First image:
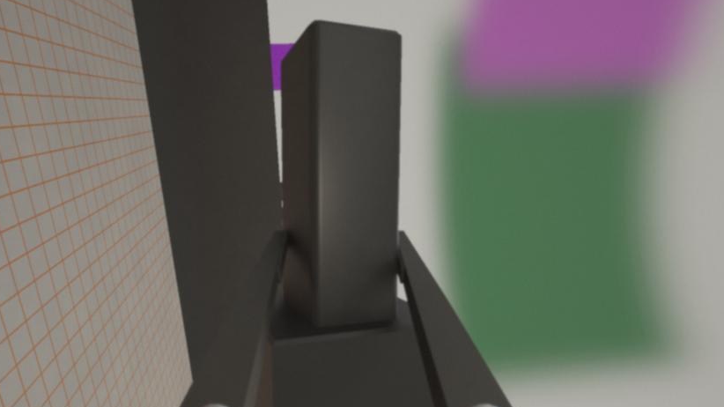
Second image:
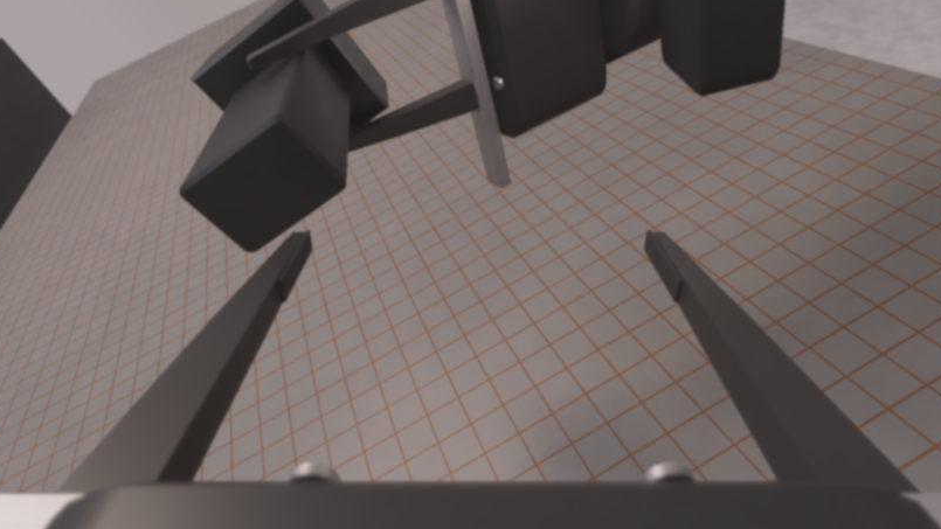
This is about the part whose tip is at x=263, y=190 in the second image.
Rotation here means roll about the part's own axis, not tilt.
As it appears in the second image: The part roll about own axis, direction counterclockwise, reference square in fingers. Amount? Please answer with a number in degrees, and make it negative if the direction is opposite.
20
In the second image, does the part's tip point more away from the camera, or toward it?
toward
